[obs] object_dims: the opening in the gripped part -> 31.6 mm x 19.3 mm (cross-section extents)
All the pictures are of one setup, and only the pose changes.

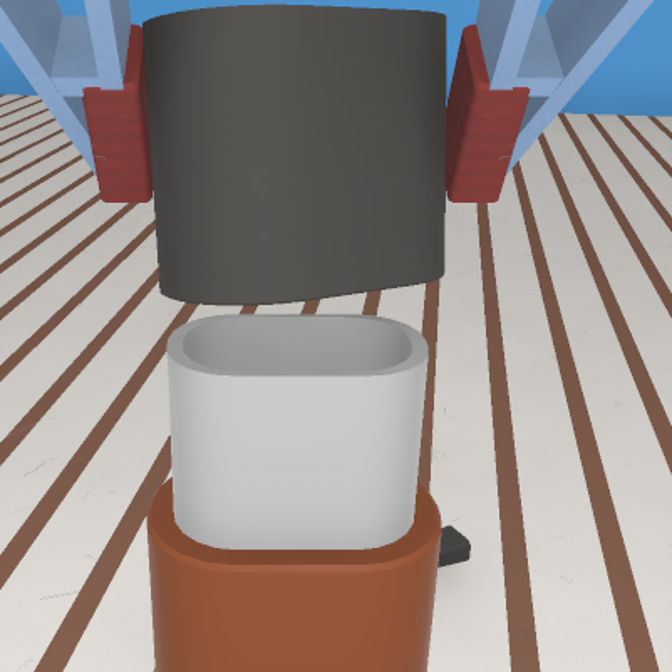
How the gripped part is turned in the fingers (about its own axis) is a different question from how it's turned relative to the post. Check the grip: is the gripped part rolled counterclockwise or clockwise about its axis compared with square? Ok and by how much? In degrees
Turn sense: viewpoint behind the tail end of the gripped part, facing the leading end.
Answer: Counterclockwise, 31.2 degrees

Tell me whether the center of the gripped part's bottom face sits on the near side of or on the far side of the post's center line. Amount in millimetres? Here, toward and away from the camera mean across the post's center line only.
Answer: Far side, 2 mm

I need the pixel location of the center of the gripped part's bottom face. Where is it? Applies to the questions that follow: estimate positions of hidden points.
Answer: (305, 282)

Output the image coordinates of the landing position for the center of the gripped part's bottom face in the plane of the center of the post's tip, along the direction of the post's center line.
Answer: (303, 334)

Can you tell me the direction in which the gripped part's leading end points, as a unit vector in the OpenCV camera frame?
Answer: [0.04, 0.97, 0.23]

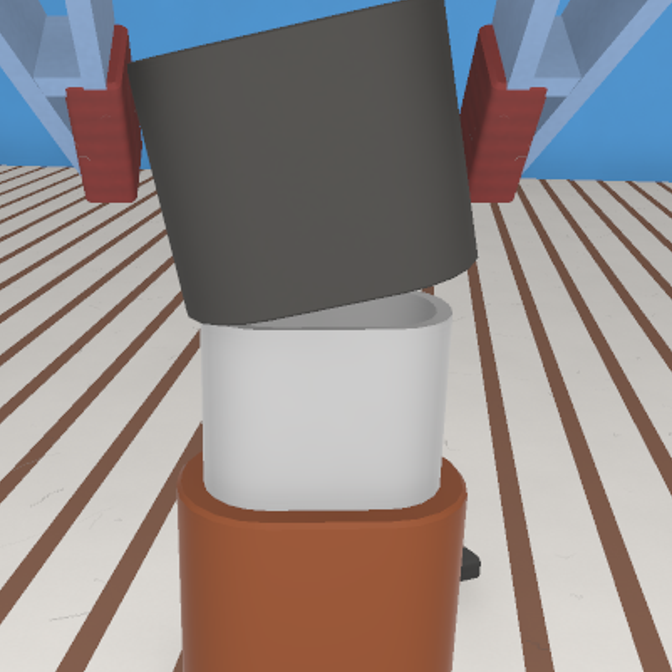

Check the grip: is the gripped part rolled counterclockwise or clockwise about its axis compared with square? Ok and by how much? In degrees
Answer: 0.0 degrees

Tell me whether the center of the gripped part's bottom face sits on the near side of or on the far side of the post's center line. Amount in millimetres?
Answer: Near side, 2 mm

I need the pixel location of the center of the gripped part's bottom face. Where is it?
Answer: (329, 280)

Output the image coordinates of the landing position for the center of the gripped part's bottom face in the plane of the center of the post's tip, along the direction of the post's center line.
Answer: (328, 311)

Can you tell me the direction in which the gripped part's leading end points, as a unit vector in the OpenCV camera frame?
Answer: [0.21, 0.92, 0.34]

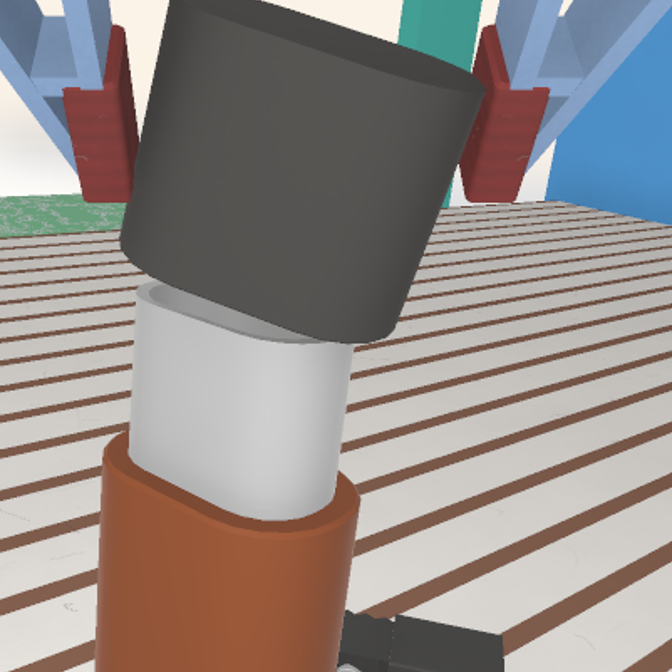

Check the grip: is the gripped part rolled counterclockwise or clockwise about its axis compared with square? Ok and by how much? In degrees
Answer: Clockwise, 16.1 degrees

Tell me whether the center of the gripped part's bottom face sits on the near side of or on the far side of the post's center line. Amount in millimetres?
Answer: Near side, 6 mm

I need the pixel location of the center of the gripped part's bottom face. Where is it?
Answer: (258, 278)

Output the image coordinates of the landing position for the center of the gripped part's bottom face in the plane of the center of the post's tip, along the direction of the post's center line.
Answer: (254, 320)

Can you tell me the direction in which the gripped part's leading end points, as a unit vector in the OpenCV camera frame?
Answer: [-0.26, 0.85, 0.47]

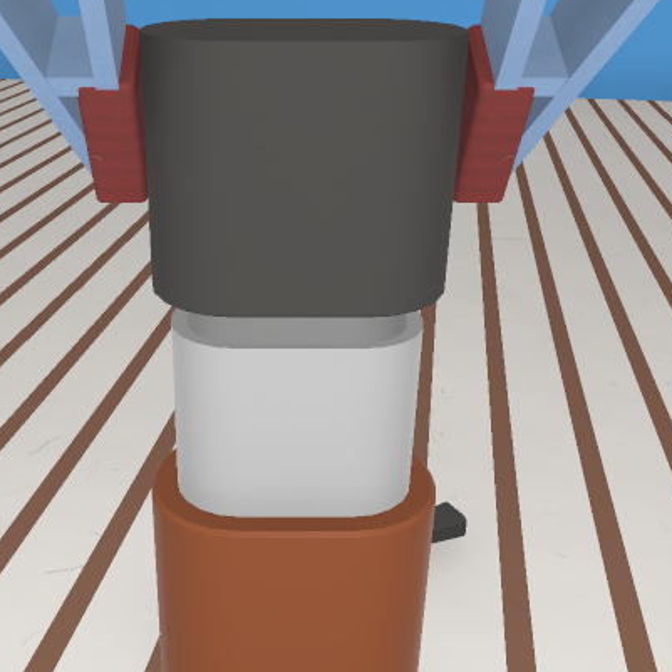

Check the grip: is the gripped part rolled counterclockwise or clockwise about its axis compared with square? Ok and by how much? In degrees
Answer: 0.0 degrees

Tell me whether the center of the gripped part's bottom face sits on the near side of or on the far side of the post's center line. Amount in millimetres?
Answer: 0 mm

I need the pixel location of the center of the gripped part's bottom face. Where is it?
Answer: (297, 282)

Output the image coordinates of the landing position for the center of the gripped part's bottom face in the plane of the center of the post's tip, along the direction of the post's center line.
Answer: (296, 317)

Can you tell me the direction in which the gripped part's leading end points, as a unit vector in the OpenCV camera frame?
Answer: [0.00, 0.90, 0.44]

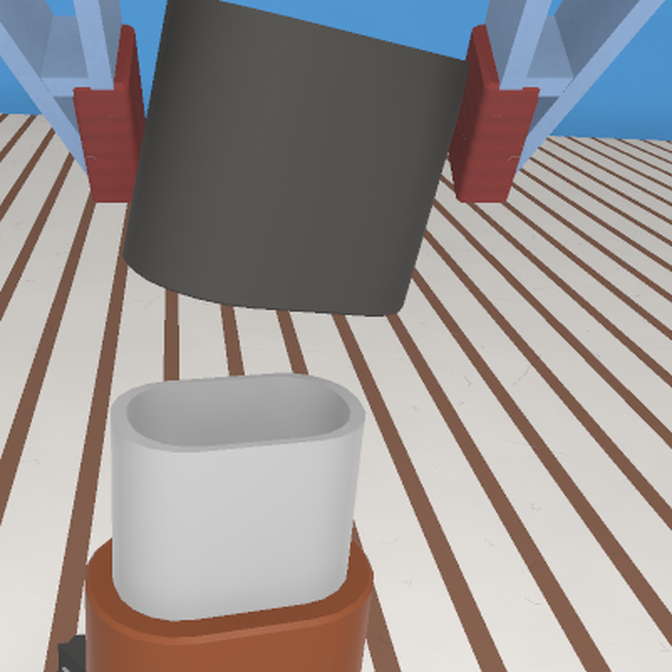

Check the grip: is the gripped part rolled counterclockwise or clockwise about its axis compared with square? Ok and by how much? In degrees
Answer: Counterclockwise, 26.6 degrees

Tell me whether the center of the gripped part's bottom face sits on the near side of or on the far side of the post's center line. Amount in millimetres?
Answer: Far side, 5 mm

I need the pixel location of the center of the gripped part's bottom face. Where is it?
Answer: (266, 280)

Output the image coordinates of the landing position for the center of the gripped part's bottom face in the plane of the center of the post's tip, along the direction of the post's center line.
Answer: (259, 390)

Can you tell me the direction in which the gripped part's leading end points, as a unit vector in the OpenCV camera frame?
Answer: [-0.22, 0.92, 0.33]
